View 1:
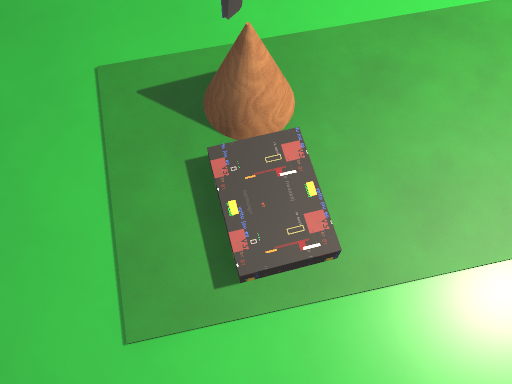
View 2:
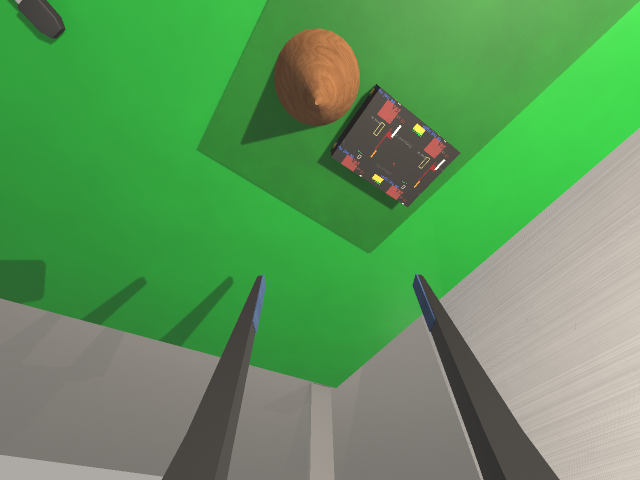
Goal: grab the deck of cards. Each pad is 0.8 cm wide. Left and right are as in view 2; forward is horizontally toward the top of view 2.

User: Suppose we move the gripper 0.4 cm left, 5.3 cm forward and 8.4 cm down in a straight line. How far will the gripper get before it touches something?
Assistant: All the way
